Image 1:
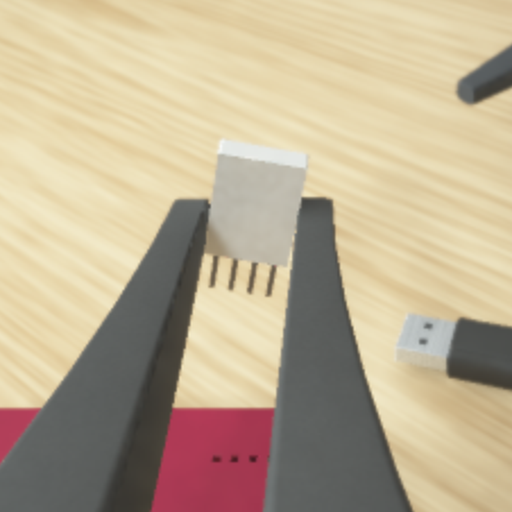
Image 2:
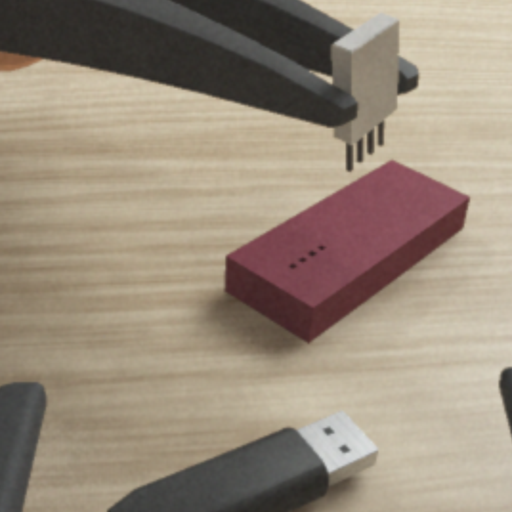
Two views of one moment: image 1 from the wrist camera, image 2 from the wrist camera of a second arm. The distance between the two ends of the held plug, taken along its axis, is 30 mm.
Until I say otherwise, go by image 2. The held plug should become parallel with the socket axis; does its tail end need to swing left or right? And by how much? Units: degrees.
right, 6°
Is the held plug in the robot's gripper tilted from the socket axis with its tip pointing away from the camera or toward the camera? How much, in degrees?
away, 10°
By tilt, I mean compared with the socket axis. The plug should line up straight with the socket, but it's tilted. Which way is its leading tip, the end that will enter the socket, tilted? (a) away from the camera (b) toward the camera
a
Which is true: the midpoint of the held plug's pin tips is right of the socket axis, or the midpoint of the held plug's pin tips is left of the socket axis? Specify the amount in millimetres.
right, 9.7 mm
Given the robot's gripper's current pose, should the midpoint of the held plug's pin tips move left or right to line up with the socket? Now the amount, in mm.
left, 9.7 mm
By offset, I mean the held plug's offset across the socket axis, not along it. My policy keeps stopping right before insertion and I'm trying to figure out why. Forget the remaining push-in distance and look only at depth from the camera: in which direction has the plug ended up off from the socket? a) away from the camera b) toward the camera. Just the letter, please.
b
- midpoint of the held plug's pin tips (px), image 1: (240, 290)
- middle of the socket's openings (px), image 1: (244, 458)
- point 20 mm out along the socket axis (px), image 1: (237, 382)
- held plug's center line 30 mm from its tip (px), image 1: (264, 152)
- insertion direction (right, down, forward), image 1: [0.01, 0.86, 0.51]
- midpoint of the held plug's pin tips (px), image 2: (365, 157)
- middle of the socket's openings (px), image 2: (307, 256)
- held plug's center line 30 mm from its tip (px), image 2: (366, 30)
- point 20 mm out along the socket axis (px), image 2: (315, 182)
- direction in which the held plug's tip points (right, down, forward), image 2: [0.07, 0.69, 0.72]
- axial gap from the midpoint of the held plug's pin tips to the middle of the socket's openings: 31.4 mm
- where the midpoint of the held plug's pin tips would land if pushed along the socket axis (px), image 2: (347, 279)
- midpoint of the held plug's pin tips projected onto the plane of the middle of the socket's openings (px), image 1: (251, 411)
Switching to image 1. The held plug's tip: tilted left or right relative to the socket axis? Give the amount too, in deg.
left, 12°
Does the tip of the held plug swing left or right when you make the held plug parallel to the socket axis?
right
